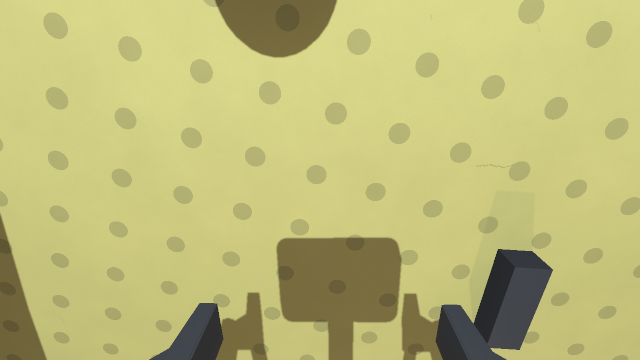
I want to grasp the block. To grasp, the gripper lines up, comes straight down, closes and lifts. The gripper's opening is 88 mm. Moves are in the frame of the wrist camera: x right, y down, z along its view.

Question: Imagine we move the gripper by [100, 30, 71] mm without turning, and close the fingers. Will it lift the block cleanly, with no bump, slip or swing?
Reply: Yes.

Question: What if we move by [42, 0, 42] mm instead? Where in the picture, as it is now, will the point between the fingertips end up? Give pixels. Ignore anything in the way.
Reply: [403, 285]
